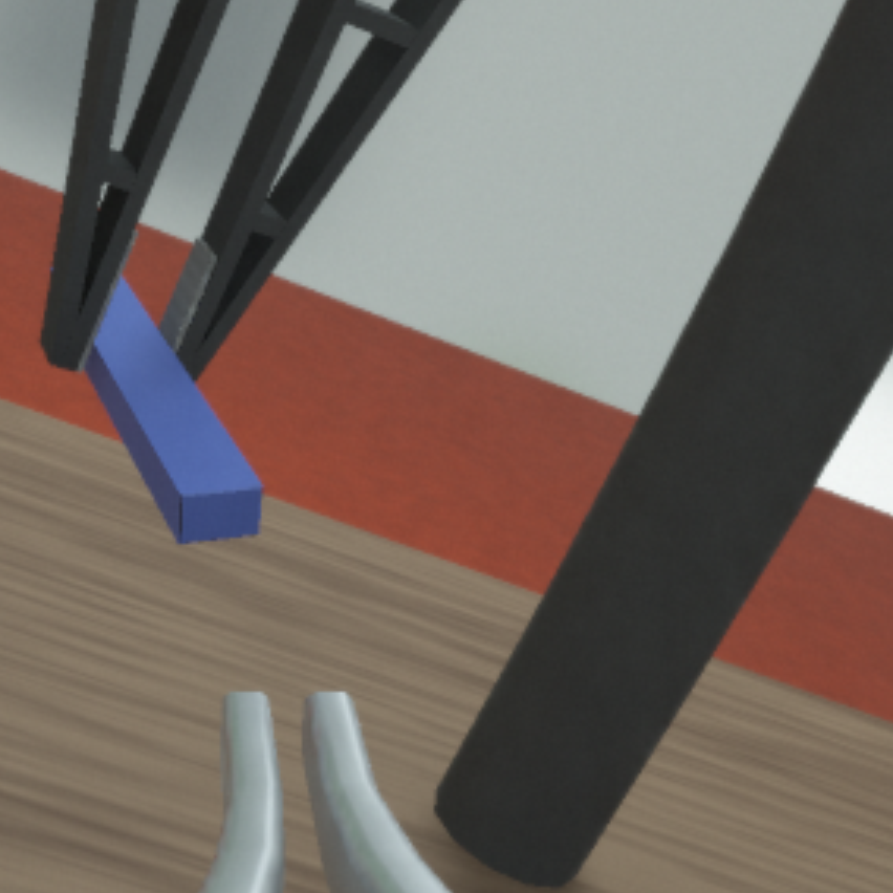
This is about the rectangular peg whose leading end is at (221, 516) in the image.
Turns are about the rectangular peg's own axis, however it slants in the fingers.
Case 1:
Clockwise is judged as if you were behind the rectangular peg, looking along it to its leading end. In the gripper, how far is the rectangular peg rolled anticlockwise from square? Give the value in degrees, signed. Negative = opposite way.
-21
